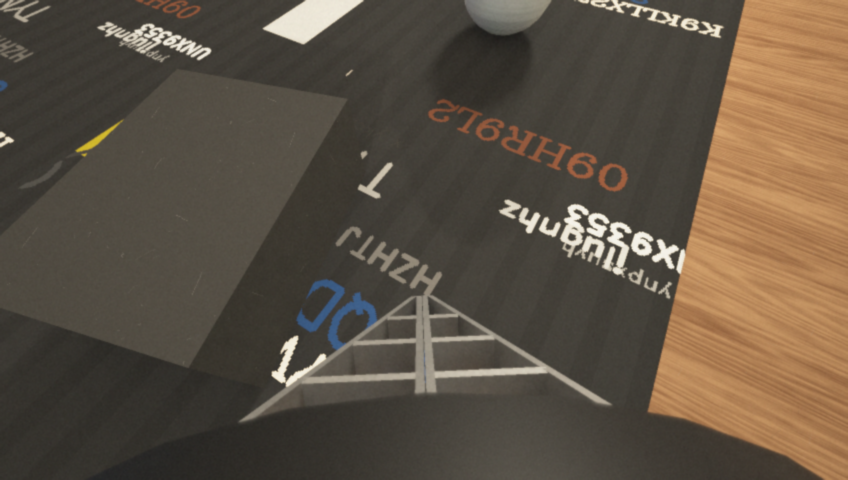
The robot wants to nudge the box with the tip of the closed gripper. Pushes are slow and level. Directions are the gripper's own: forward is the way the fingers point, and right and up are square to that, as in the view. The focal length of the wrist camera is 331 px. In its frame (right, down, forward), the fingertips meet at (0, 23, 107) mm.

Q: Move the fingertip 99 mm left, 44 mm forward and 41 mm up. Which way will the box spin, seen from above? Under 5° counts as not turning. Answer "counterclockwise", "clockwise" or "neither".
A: neither

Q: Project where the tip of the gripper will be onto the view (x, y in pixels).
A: (177, 179)

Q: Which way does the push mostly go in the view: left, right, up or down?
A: left

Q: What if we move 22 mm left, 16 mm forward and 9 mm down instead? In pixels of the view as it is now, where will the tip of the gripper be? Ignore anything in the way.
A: (365, 312)

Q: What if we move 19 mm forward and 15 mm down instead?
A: (423, 322)

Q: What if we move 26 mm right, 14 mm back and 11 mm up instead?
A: (516, 297)
